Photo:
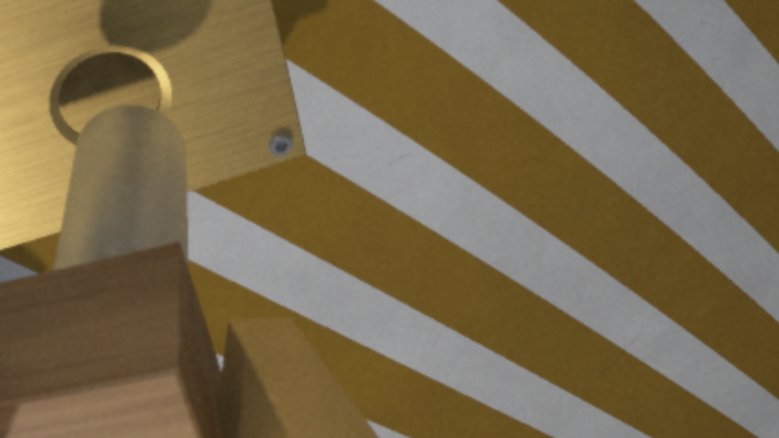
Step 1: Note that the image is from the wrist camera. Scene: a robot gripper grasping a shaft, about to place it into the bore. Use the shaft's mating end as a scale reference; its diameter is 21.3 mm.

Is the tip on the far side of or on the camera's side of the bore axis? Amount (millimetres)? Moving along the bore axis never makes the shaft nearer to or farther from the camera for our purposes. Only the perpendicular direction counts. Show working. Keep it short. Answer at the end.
Tip at [130, 155], bore at [110, 100]
Gap along the axis ≈ 20.4 mm
Pushed straight in, it lands at [116, 101]
Its miss has a component of 1.8 px away from the camera
Scale that way ≈ 4.13 px/mm
Offset = 1.8 / 4.13 = 0.4 mm
Final answer: 0.4 mm to the far side

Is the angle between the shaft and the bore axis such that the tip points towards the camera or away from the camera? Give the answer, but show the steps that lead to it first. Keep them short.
Tip at [130, 155]
50 mm back along its center line: [117, 315]
If it were straight, that would be at [176, 335]
The difference has a component of 29.4 px towards the camera
At about 4.76 px/mm, that's 29.4 / 4.76 = 6.2 mm
Its tail end leans asin(6.2 / 50) = 7° that way, so its tip points away from the camera
Final answer: Away

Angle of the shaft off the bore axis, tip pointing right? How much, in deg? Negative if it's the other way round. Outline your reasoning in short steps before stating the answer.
Tip at [130, 155]
50 mm back along its center line: [117, 315]
If it were straight, that would be at [176, 335]
The difference has a component of 52.5 px left
At about 6.65 px/mm, that's 52.5 / 6.65 = 7.9 mm
Its tail end leans asin(7.9 / 50) = 9° that way, so its tip points right
Final answer: 9
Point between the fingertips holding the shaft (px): [100, 401]
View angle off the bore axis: 31°
